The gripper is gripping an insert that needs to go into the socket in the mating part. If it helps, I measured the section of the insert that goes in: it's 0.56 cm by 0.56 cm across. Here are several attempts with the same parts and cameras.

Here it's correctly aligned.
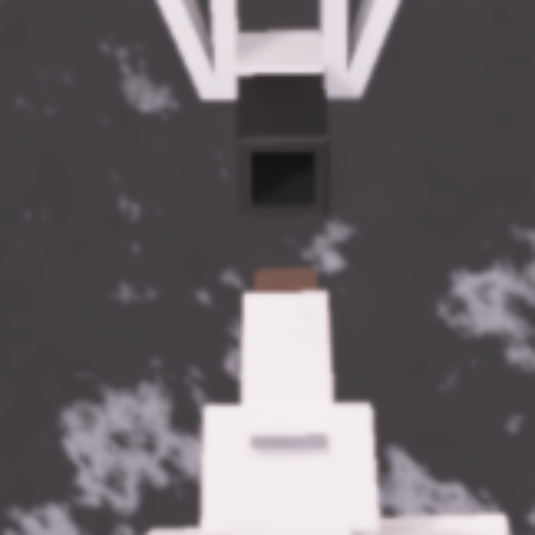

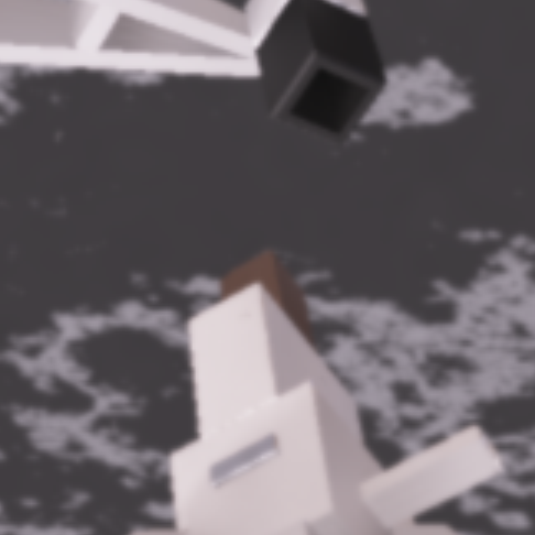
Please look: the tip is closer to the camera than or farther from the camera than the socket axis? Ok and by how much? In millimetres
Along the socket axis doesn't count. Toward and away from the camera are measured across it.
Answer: 4.2 mm closer
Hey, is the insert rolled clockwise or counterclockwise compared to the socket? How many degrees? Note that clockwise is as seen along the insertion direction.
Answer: 28 degrees clockwise
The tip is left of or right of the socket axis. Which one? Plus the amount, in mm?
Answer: 10.4 mm left
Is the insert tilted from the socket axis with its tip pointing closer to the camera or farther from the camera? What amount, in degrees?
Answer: 2 degrees farther

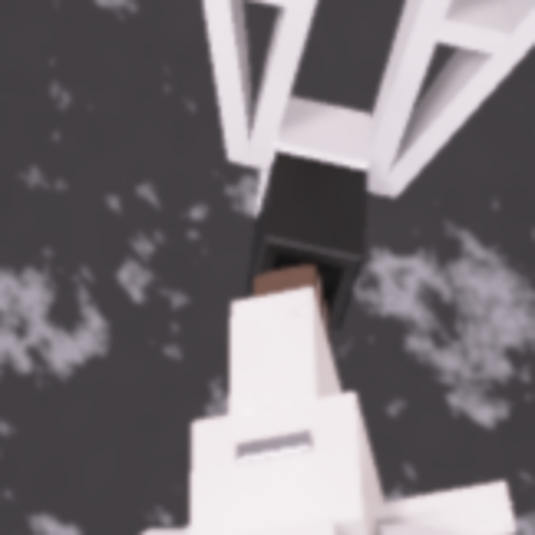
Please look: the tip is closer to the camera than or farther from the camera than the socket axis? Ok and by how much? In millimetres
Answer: 0.4 mm closer
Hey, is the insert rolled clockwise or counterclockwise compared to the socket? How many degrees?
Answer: 26 degrees counterclockwise
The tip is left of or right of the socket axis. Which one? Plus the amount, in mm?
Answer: 1.1 mm left
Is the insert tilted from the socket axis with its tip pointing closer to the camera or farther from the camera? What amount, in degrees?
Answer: 5 degrees farther

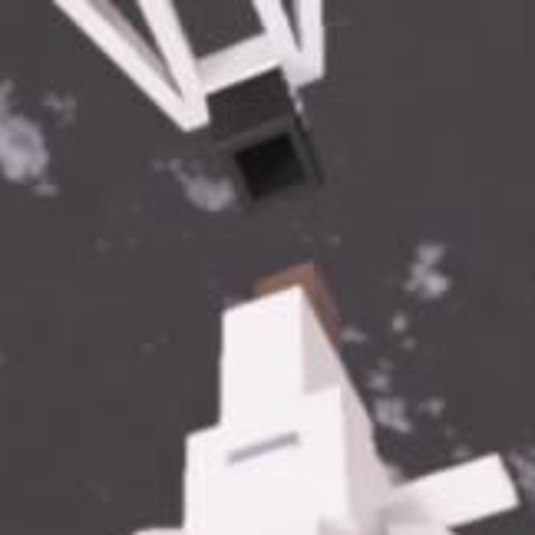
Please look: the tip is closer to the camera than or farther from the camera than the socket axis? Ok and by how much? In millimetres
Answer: 3.0 mm closer
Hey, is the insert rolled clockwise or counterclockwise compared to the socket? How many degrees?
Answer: 3 degrees counterclockwise
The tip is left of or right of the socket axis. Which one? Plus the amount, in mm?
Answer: 0.4 mm left
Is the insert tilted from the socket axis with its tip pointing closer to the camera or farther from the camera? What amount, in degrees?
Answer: 3 degrees closer

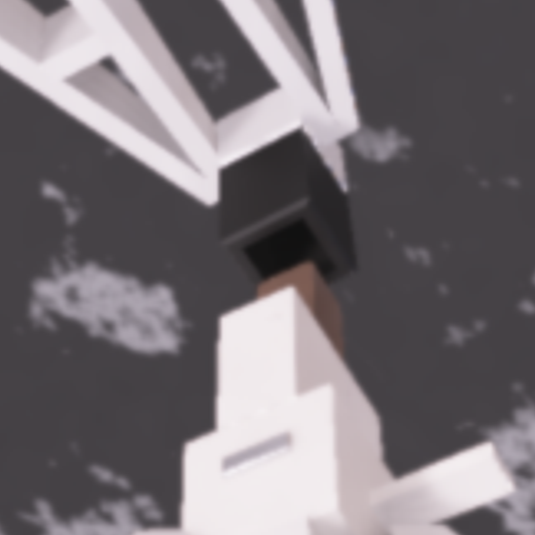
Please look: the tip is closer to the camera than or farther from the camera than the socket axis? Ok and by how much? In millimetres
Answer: 2.7 mm farther
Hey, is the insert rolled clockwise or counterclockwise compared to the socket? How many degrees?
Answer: 1 degree clockwise
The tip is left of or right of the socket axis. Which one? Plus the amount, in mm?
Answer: 0.6 mm right
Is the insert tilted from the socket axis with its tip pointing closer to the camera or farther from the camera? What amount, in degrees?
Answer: 1 degree closer

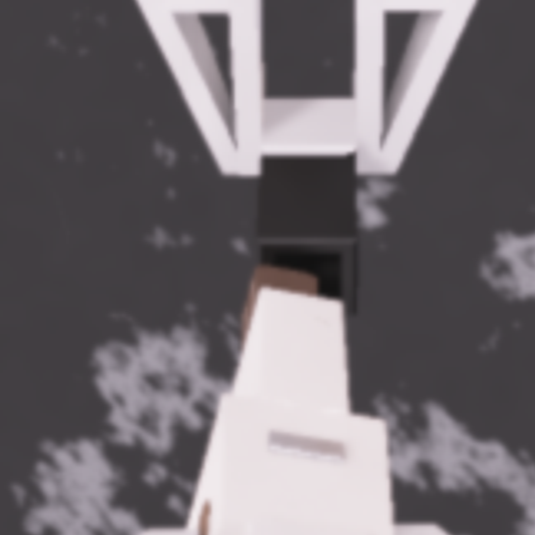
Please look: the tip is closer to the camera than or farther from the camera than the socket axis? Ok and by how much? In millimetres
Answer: 0.1 mm farther
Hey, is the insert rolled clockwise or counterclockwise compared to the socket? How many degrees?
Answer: 14 degrees clockwise
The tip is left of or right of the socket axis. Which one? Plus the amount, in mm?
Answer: 2.5 mm left
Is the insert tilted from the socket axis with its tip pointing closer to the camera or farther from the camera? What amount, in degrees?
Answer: 4 degrees farther
